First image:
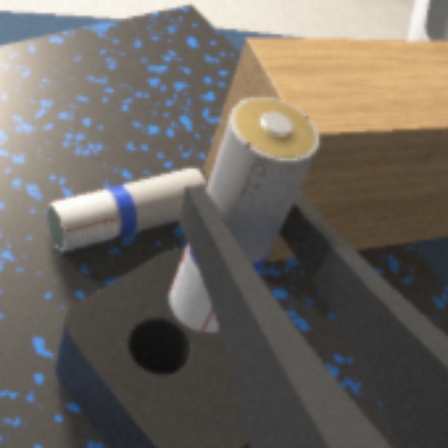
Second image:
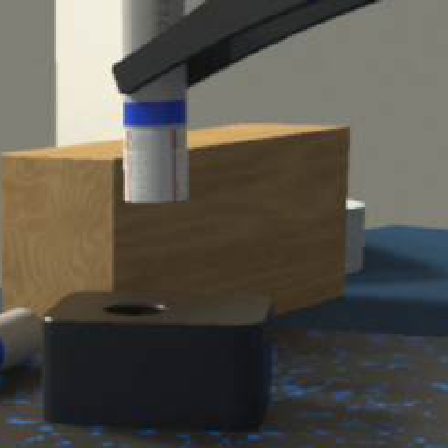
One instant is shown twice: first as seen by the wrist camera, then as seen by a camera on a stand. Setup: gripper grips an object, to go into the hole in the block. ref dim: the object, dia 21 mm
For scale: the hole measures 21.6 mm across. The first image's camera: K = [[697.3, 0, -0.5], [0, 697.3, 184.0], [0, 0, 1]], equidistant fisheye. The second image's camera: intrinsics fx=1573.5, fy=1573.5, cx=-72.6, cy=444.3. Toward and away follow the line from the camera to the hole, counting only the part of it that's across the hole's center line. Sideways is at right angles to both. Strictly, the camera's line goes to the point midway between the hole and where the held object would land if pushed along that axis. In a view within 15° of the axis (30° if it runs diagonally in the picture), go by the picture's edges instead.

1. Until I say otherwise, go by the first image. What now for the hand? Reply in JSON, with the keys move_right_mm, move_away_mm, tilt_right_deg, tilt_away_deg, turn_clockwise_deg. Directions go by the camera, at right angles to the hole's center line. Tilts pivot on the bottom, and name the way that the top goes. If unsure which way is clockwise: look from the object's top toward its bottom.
{"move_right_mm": -6.5, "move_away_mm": 2.6, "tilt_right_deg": 1, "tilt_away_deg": -1, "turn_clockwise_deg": 0}
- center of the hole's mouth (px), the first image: (160, 346)
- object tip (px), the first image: (204, 302)
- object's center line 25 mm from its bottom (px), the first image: (226, 251)
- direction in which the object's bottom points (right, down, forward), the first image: [-0.01, 0.67, 0.74]
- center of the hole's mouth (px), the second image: (135, 309)
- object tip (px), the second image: (156, 200)
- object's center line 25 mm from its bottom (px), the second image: (155, 125)
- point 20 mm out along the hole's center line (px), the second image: (135, 251)
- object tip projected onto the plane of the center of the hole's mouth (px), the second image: (155, 309)
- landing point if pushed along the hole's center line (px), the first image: (174, 360)
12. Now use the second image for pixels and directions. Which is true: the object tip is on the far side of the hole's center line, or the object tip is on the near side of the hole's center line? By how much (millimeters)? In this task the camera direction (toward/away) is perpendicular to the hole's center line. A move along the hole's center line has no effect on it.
0 mm
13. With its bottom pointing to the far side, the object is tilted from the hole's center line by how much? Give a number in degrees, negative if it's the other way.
0
